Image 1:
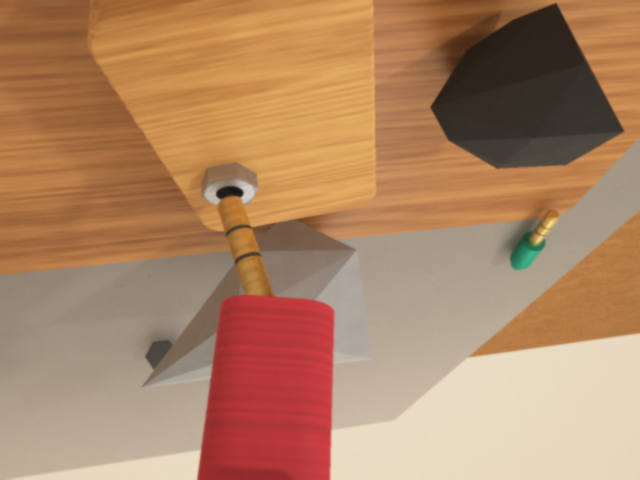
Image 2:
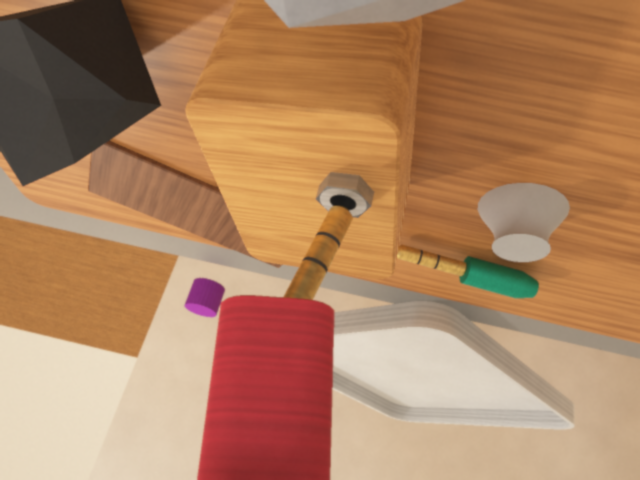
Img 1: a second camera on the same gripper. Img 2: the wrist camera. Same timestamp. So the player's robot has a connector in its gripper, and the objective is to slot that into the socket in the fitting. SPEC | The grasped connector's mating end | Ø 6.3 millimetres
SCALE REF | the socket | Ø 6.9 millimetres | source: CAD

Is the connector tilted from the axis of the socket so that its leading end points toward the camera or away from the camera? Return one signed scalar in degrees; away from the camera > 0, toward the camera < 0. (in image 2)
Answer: 0.4
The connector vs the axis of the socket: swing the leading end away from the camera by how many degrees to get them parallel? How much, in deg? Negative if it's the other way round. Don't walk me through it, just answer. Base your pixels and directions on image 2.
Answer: -0.4
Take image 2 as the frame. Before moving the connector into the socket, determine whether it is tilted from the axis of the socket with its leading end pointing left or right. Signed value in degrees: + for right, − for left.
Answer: 11.5
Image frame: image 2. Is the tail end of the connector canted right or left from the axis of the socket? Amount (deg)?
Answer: left, 11.5 degrees
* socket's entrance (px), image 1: (229, 193)
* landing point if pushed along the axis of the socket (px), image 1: (228, 192)
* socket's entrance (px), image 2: (343, 202)
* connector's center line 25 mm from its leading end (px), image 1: (258, 291)
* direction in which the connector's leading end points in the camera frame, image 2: [0.41, -0.78, 0.47]
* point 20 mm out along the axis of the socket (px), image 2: (326, 272)
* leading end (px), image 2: (342, 211)
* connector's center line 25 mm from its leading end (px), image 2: (299, 294)
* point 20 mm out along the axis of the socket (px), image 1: (235, 266)
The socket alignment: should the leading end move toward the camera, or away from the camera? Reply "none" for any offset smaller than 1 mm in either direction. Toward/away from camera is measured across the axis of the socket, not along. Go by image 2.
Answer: none
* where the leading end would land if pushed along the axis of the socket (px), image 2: (344, 203)
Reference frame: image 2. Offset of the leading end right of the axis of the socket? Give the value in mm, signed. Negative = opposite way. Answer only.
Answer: 0
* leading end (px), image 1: (228, 200)
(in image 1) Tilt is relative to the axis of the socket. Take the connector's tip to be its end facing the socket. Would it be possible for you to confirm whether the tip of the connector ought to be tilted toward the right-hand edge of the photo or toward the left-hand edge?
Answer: It ought to be tilted toward the right-hand edge.
